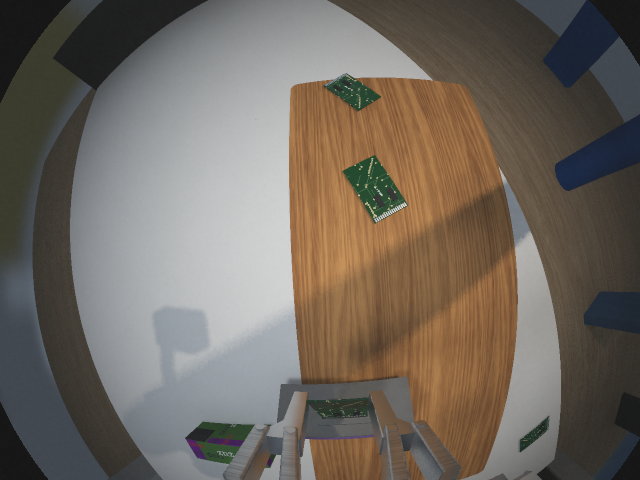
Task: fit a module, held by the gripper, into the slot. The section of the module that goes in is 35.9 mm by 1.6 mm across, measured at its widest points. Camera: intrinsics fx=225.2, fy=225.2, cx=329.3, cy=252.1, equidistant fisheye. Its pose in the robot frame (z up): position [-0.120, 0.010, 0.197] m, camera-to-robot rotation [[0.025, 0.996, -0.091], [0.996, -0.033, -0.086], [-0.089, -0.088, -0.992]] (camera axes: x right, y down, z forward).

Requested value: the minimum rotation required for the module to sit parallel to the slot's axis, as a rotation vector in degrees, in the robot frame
[0, 0, 0]
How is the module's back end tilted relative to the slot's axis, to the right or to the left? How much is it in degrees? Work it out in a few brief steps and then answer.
Tip at (344, 416)
50 mm back along its center line: (338, 403)
If it were straight, that would be at (338, 403)
The difference has a component of 0.1 px to the left
At about 1.64 px/mm, that's 0.1 / 1.64 = 0.1 mm
Its back end leans asin(0.1 / 50) = 0° that way
=> 0°
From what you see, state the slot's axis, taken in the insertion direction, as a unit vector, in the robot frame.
[0.72, 0.05, -0.69]
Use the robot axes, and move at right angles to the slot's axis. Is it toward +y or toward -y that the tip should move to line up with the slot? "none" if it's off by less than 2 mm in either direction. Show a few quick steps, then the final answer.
Move to the right ≈ 0.0 mm, along [-0.07, 1.00, 0.00]
Move toward the bottom of the picture ≈ 0.1 mm, along [0.69, 0.05, 0.72]
y: 0.0 × 1.0 + 0.1 × 0.05 = 0.0 mm
=> none
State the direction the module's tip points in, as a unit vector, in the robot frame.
[0.72, 0.05, -0.70]
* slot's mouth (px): (344, 416)
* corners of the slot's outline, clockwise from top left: (322, 415), (367, 413), (367, 416), (322, 418)
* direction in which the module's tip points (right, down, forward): [0.13, 0.77, 0.62]
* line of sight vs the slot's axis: 10°
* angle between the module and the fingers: 52°
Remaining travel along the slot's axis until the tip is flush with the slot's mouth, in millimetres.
Can't tell exactly from nearly end-on: roughly 0 to 17 mm. A look from the side would help.
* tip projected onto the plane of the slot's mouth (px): (344, 416)
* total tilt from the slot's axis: 0°
